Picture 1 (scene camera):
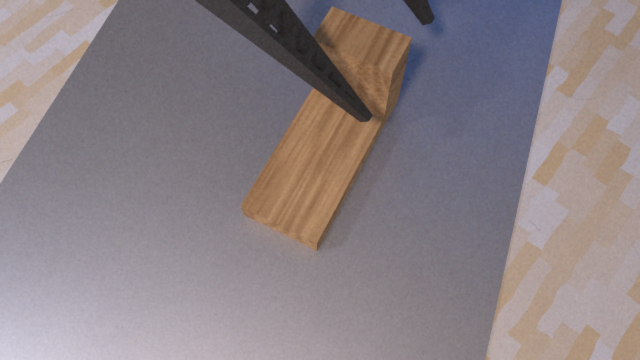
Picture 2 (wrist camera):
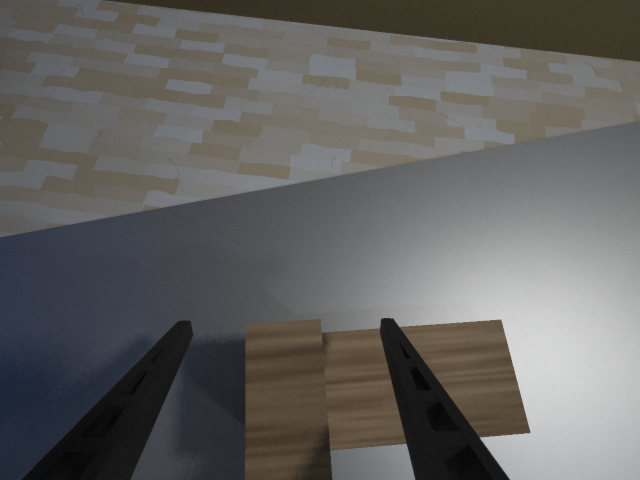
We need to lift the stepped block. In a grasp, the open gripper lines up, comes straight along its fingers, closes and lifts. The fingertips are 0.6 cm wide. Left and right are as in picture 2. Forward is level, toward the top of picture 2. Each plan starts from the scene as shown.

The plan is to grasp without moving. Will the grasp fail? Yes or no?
No

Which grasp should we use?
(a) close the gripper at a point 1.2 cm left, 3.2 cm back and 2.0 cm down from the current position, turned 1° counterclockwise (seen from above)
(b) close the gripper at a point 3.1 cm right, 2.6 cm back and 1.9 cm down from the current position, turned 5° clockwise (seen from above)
(a)

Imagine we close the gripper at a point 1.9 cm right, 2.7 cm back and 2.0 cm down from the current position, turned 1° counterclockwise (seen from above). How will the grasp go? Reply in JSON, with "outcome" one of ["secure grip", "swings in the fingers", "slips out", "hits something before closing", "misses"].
{"outcome": "secure grip"}

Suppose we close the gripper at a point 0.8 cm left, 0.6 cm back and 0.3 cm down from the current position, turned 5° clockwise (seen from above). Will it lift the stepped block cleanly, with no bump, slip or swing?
Yes

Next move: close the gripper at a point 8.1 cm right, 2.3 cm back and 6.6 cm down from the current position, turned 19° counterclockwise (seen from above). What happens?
A finger hits the table on the way in.

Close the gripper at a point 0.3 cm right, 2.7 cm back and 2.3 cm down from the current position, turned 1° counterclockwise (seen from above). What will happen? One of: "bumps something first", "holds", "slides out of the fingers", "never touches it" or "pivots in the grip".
holds

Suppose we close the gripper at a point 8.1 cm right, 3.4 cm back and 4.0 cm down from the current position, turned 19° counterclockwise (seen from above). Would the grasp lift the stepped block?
No

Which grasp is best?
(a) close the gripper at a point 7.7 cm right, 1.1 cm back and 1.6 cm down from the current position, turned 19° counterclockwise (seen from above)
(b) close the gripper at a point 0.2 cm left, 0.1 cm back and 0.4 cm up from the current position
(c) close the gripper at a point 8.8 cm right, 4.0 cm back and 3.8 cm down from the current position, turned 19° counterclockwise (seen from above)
(b)

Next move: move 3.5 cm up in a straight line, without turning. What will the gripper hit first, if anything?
Nothing
